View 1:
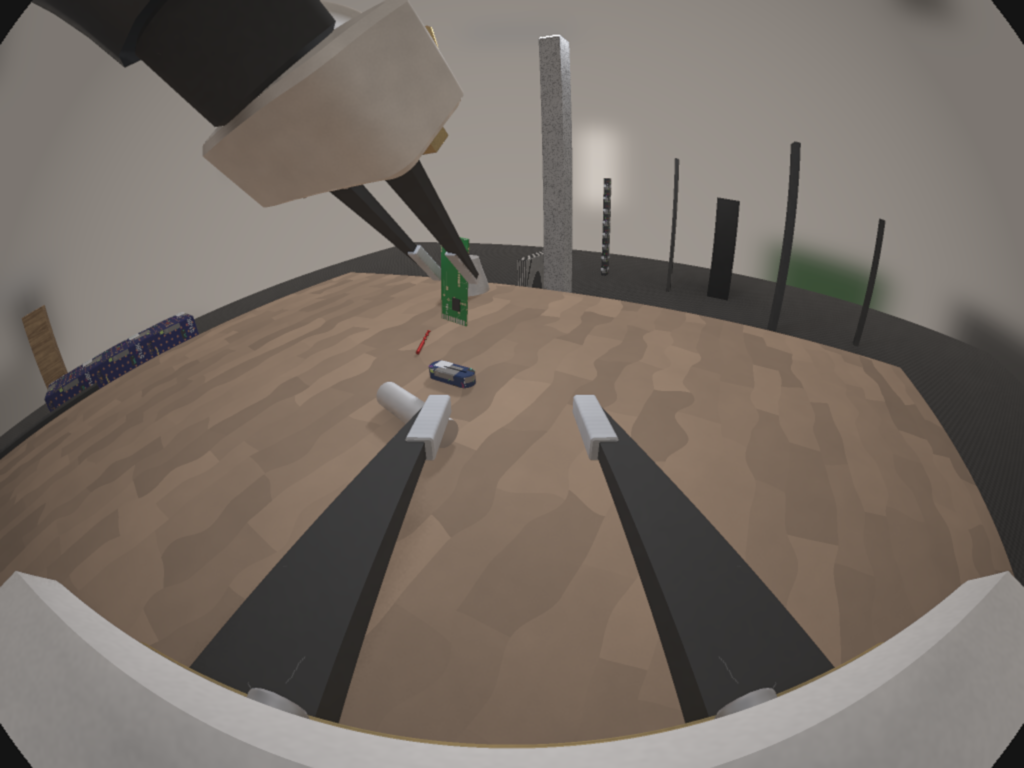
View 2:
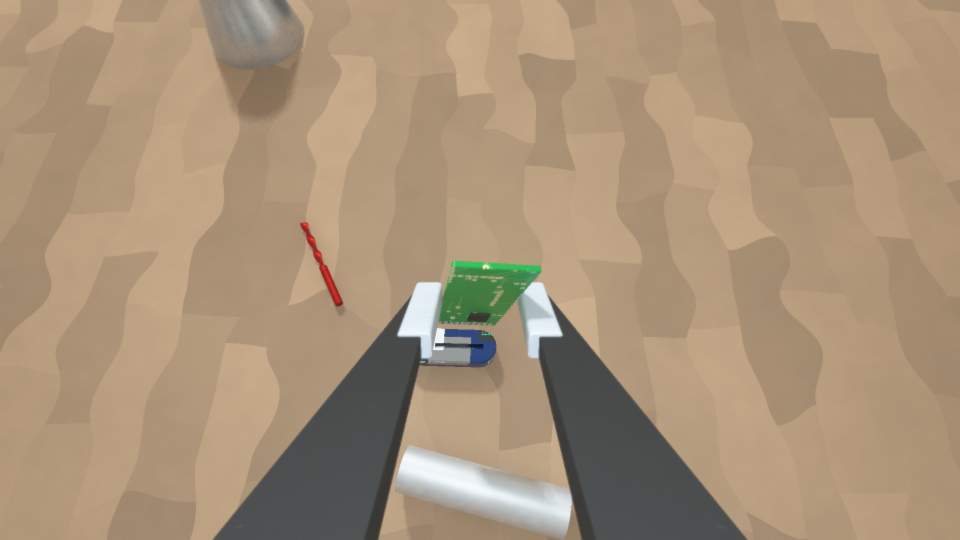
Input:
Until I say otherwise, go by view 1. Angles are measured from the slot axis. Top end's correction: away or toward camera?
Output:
away
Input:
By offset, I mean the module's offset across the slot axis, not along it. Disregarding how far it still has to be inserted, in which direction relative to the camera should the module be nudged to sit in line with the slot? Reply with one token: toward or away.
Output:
away
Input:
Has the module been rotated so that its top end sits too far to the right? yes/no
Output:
yes
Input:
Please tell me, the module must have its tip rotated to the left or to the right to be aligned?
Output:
To the right.
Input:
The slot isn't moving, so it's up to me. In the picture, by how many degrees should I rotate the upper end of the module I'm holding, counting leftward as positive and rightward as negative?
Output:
4.5°
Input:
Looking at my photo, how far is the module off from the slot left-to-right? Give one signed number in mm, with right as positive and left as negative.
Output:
+3.1 mm
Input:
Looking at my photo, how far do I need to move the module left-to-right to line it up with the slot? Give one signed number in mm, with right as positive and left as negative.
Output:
-3.1 mm
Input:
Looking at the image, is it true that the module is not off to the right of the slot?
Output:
No
